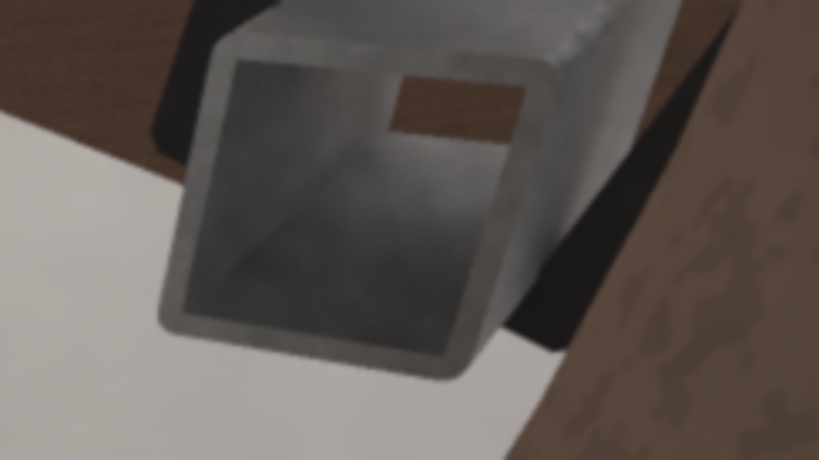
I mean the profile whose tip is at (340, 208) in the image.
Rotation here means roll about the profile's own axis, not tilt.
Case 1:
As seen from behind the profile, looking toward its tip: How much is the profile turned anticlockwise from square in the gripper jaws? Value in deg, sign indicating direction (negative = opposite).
-19

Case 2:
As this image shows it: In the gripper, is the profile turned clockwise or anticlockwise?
anticlockwise

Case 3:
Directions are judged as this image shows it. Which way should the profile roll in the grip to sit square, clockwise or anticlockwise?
clockwise

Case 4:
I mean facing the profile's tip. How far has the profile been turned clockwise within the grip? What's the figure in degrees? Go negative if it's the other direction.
-19

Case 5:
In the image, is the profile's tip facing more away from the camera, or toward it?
toward
